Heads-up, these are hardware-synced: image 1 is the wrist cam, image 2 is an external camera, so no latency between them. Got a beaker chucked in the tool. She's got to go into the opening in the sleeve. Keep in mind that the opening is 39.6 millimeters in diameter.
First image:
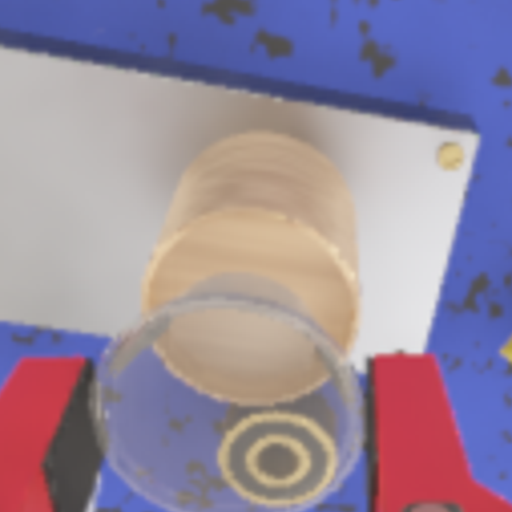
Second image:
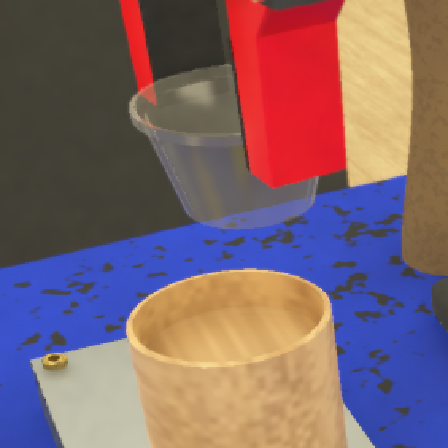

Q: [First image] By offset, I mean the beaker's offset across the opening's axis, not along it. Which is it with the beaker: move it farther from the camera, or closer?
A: Move it farther from the camera, 8 mm.
